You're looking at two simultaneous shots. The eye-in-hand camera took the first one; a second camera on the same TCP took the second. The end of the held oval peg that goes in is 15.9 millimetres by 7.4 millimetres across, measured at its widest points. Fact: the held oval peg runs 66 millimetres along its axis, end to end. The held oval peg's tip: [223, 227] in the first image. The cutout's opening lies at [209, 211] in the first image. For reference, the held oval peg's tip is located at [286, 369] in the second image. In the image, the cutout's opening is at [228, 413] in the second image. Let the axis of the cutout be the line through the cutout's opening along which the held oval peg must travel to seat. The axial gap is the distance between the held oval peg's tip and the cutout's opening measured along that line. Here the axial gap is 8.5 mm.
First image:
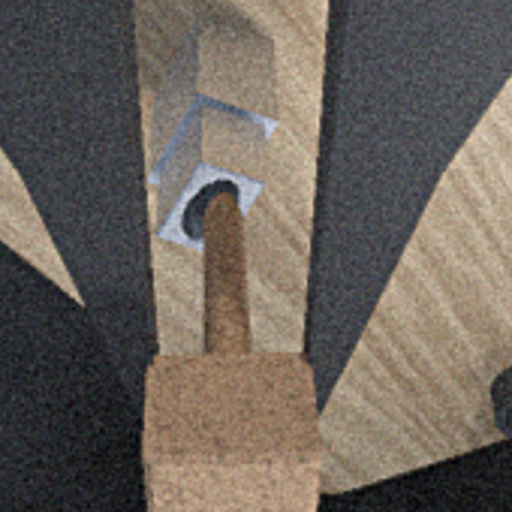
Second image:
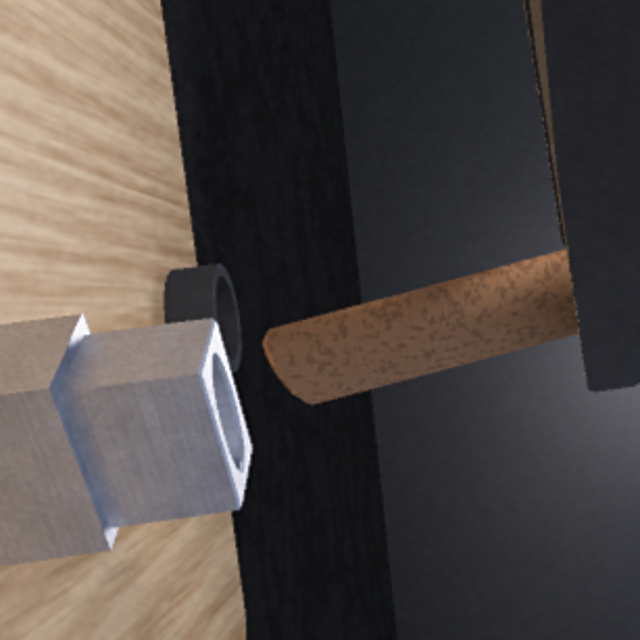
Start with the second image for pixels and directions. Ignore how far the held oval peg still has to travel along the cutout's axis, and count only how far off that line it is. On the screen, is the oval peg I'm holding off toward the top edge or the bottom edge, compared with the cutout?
top
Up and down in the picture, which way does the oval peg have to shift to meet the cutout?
Down
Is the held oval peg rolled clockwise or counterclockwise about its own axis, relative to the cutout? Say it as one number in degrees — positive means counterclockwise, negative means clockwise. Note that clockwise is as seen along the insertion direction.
25
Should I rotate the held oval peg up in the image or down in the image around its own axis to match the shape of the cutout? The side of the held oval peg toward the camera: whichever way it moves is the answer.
Up
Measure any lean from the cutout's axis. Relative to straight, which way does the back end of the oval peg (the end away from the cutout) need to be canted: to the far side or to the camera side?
Far side
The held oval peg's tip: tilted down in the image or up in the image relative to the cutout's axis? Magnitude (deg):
Down, 7°
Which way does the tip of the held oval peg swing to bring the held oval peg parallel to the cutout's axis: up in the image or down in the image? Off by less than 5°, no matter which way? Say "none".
Up
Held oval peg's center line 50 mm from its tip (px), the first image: [229, 427]
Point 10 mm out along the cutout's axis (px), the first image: [208, 250]
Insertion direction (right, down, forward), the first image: [-0.01, -0.84, 0.55]
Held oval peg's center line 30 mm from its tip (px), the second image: [507, 310]
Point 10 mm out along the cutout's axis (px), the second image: [305, 403]
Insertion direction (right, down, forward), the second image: [-0.99, 0.13, -0.09]
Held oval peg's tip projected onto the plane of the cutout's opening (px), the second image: [219, 378]
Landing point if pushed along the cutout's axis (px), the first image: [223, 194]
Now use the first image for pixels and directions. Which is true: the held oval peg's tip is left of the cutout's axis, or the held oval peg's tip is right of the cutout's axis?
Right
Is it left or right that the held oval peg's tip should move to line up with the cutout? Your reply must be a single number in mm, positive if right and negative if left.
-2.6
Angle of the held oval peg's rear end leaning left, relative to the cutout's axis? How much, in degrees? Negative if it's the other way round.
-1
